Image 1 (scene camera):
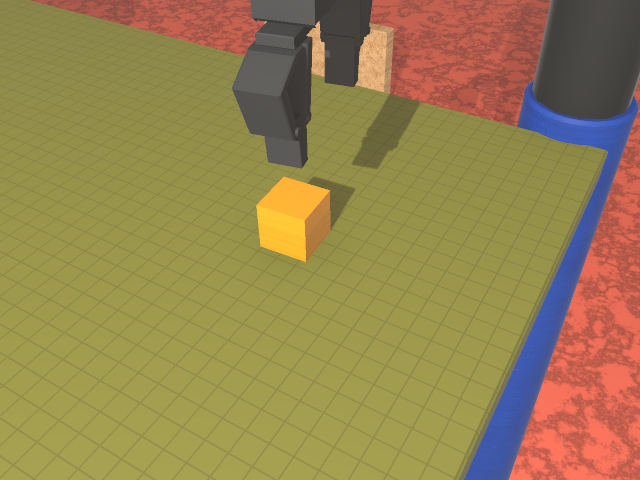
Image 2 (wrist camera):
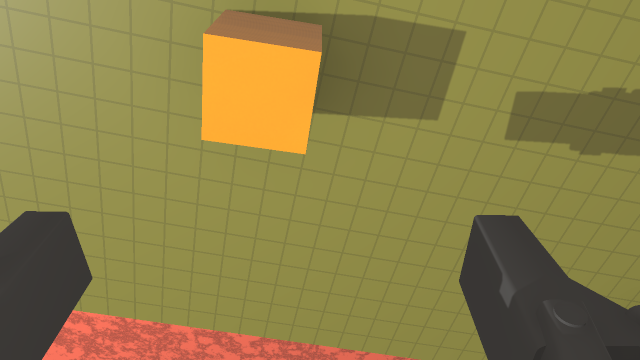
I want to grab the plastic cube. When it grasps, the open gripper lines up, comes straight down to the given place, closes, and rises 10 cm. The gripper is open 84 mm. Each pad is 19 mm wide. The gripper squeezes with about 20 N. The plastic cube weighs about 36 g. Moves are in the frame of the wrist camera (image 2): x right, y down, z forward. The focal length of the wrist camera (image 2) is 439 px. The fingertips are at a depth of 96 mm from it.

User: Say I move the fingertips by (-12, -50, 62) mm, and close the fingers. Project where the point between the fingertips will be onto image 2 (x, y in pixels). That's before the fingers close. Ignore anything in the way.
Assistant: (258, 81)

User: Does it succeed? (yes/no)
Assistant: yes

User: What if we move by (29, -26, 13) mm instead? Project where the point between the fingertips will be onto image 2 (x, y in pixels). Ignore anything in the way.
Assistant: (397, 136)

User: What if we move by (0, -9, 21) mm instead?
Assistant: (282, 203)
